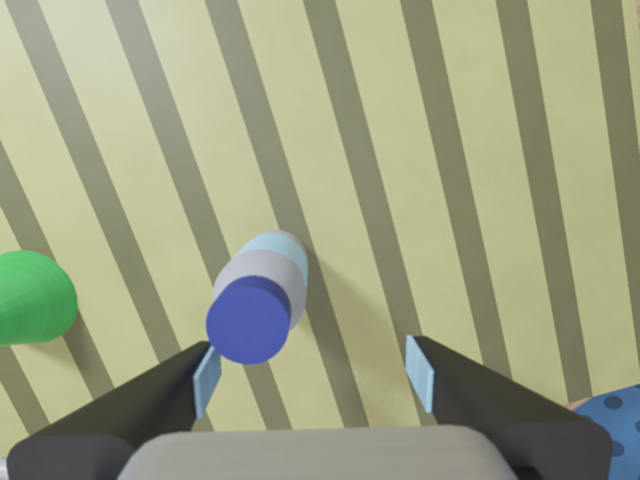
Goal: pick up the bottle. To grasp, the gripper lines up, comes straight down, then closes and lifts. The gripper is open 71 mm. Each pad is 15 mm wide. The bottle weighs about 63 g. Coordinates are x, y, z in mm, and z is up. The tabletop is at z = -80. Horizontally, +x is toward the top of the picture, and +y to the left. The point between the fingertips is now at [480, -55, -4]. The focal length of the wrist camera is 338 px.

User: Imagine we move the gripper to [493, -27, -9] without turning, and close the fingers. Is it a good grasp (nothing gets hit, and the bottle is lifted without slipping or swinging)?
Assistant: Yes.

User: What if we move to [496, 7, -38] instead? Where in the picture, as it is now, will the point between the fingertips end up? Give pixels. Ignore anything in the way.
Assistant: [182, 286]

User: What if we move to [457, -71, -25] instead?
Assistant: [348, 375]

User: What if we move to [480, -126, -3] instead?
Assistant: [497, 353]

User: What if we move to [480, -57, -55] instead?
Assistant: [317, 304]

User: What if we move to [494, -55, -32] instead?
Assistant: [313, 292]

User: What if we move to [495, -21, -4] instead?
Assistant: [223, 318]

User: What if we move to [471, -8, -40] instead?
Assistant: [217, 333]

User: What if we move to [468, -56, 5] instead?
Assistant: [318, 397]
